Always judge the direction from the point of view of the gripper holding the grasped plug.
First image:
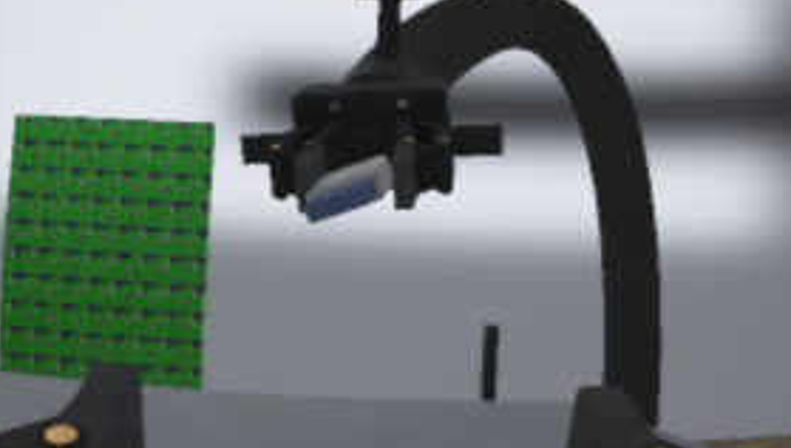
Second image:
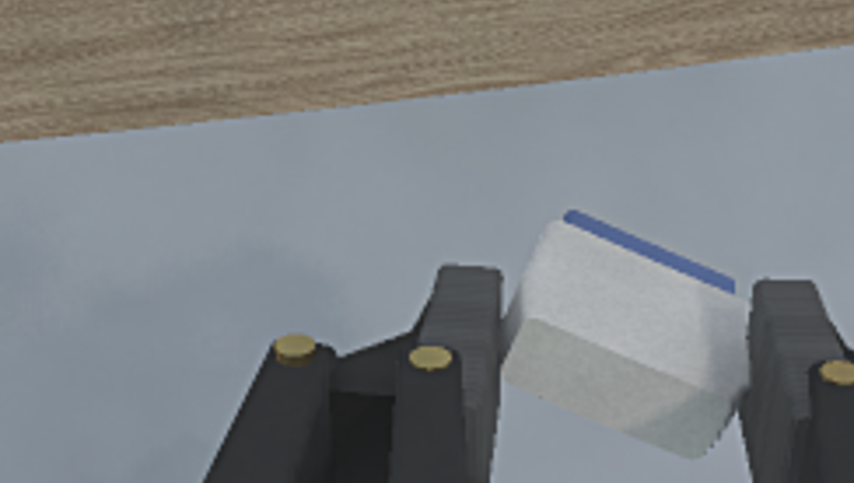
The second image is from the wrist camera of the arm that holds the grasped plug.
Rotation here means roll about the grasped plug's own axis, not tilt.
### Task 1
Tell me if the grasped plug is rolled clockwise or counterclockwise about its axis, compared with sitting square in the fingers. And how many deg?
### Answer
Clockwise, 20°
